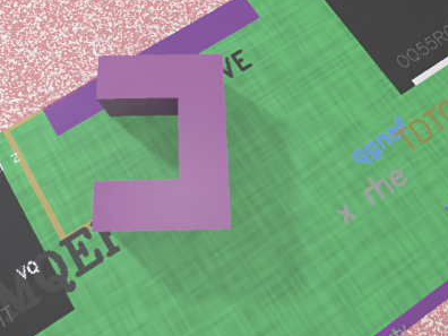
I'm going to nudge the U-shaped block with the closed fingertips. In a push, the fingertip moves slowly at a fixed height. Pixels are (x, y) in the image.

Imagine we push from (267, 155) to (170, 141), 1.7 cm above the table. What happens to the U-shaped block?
It slides along with almost no turn.
